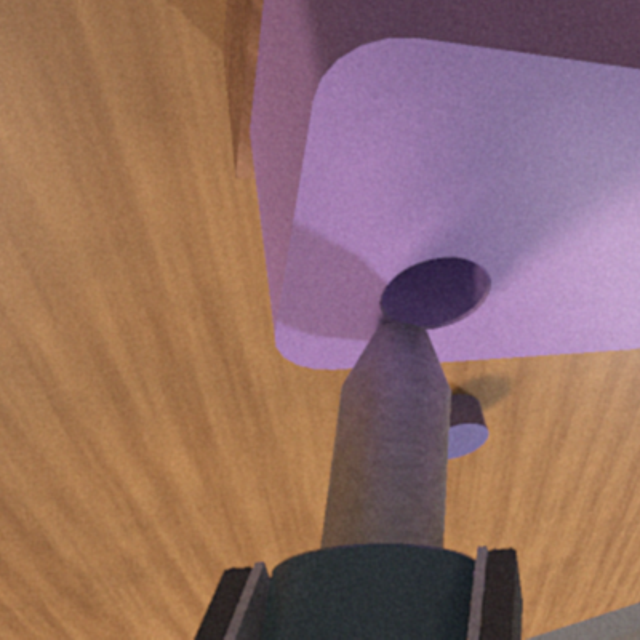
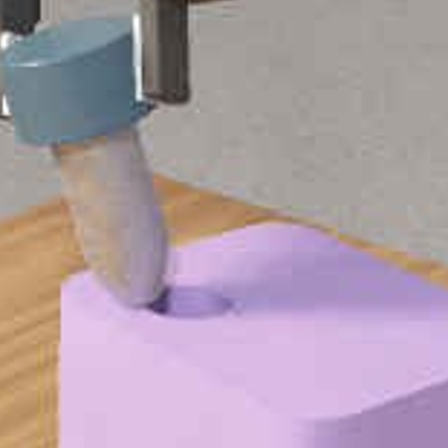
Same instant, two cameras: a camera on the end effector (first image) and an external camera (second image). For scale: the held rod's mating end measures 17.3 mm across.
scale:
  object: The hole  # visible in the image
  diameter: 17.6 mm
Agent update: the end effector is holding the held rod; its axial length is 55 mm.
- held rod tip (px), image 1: [401, 335]
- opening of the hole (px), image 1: [436, 295]
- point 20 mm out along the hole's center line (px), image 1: [465, 394]
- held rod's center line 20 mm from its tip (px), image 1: [391, 448]
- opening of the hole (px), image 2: [188, 300]
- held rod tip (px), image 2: [141, 297]
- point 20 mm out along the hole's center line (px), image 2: [191, 208]
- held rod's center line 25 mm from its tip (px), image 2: [107, 182]
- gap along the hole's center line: 1.5 mm
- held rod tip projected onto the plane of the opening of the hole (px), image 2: [141, 303]
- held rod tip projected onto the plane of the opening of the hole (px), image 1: [400, 328]
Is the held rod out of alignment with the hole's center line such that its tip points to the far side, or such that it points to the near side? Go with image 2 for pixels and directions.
near side
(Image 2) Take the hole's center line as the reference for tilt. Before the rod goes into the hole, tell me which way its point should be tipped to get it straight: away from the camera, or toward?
Away
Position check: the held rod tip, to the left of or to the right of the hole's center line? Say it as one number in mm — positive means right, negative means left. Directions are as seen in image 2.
-9.5
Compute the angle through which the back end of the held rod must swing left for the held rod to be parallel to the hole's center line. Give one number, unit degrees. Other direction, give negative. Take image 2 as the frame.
-16.7
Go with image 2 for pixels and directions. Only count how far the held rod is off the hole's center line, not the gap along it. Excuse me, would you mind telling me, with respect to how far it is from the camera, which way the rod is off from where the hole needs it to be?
Too near the camera
